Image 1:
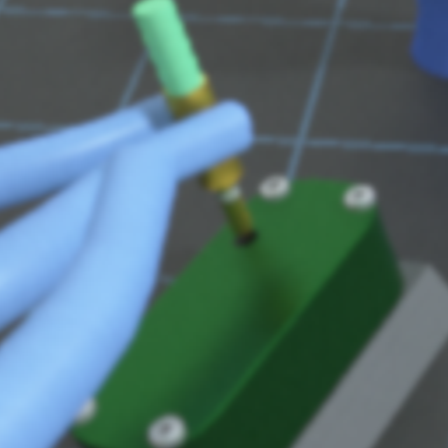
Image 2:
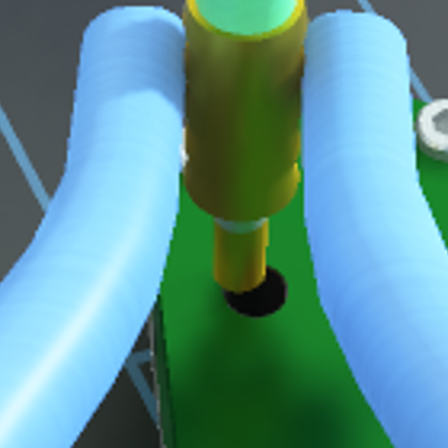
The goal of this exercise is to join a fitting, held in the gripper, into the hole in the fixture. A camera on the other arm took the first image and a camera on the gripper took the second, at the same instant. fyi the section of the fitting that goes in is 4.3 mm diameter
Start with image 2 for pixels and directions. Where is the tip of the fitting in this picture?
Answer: (238, 272)
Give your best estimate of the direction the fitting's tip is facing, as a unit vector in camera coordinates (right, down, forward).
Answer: [-0.03, 0.63, 0.77]
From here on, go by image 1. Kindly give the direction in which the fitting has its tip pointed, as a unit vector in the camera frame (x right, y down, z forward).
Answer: [0.27, 0.79, 0.55]
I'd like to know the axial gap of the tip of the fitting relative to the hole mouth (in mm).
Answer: 1.1 mm
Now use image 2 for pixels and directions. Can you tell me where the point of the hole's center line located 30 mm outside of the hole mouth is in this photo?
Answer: (264, 52)
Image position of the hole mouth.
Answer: (255, 290)
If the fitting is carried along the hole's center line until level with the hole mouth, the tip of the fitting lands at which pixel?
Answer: (238, 279)
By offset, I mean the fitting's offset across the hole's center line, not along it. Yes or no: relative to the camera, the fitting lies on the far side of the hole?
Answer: Yes
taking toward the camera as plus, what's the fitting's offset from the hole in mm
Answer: -1.0 mm
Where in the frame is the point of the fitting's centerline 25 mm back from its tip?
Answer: (244, 64)
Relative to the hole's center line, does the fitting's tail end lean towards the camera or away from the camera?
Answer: away
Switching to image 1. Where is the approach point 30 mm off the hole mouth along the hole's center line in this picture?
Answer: (186, 107)
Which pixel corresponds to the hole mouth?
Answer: (246, 238)
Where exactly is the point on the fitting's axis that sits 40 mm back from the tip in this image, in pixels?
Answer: (167, 45)
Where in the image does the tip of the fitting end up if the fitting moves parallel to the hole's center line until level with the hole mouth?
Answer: (244, 233)
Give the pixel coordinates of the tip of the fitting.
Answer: (242, 229)
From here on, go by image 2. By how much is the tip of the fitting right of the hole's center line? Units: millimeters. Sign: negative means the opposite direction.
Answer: -1.4
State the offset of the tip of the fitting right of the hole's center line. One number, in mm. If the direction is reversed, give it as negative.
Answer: -1.4
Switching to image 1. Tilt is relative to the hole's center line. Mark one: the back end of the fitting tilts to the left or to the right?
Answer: right
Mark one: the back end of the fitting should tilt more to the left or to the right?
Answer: left
